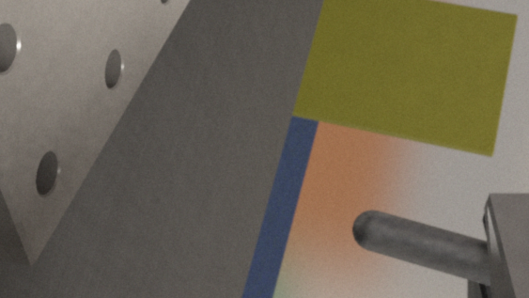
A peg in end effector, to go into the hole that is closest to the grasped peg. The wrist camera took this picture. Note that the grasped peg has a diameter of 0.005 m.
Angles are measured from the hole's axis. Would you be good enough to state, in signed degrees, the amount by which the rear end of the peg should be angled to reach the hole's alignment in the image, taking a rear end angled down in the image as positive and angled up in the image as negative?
-5°
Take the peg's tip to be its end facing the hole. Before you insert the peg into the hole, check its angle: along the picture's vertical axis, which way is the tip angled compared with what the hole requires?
Up
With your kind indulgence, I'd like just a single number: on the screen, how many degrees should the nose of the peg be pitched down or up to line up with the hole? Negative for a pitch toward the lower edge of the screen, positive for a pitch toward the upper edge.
-5°
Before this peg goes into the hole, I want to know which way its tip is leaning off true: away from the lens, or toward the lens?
Toward the lens
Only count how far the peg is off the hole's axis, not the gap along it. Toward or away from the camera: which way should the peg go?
Away from the camera
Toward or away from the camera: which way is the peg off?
Toward the camera
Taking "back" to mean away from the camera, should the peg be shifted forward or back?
back
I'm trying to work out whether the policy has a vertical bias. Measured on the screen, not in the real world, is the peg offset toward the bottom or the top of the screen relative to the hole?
Top
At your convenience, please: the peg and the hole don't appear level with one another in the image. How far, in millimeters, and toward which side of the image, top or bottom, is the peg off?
Toward the top, 0.7 mm
